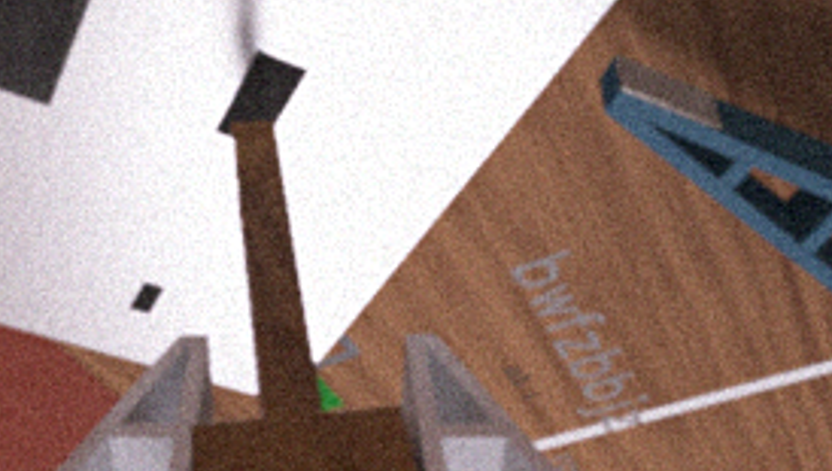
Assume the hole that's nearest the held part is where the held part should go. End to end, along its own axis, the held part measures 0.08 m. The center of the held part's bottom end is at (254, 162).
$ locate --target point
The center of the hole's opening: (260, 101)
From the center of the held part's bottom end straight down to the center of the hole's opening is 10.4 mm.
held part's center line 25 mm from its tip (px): (270, 279)

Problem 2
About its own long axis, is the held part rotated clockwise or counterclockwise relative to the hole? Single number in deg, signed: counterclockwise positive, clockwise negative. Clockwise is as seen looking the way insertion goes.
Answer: +26

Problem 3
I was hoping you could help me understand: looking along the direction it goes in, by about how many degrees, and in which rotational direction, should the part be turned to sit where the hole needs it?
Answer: 26° clockwise

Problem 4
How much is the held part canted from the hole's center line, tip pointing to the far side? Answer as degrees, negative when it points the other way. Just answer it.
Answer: +7

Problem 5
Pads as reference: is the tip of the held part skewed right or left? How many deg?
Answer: 7 degrees left
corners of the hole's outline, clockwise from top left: (258, 48), (310, 69), (261, 150), (212, 132)
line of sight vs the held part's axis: 36 degrees

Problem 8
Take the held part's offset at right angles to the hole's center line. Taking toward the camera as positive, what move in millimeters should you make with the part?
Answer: 2 mm

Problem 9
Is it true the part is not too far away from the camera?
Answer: No

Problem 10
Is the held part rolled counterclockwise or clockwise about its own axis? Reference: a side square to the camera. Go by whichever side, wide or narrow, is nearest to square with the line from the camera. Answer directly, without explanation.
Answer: clockwise
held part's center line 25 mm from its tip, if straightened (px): (248, 295)
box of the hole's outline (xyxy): [212, 48, 310, 150]
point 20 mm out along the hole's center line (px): (256, 197)
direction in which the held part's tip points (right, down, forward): [-0.11, -0.70, 0.71]
